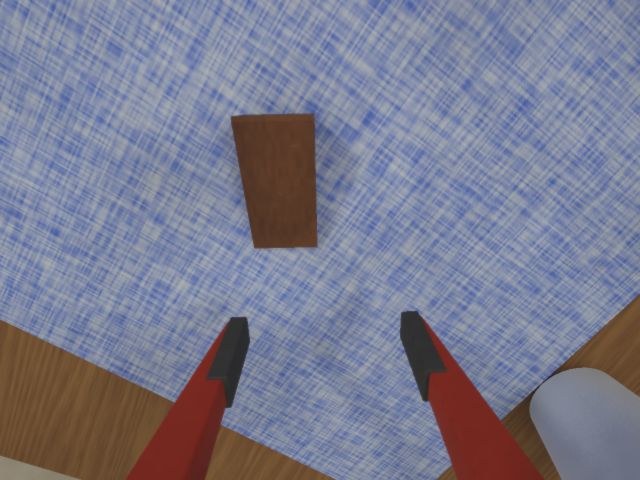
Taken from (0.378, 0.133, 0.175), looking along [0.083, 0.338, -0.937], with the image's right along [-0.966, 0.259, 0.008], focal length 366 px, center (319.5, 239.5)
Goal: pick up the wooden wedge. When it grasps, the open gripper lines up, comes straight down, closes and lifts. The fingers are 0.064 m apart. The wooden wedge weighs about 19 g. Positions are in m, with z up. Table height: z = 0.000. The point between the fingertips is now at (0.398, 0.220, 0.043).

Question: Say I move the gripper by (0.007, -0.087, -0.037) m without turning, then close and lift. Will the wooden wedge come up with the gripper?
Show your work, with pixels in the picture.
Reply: Open fingertips: (184, 121) and (330, 116)
Their height above the table: 0.006 m
Way in: clear.
The fingers overlap it by 0.021 m from their tips.
Width at the pads: 0.032 m
Once gripped, the pads press on it head-on.
Weight: about 19 g
Center of mass: (280, 169), 0.022 m horizontally from the middle of where it's gripped
The pads can hold that.
Answer: Yes
